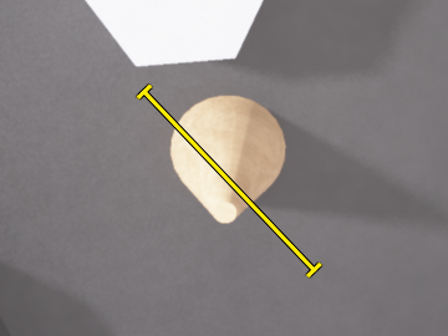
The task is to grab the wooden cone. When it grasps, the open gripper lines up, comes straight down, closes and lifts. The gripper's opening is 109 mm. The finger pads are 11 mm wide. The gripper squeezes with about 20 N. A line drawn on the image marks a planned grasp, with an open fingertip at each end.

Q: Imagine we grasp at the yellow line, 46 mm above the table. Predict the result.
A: It's held firmly, and lifts cleanly.
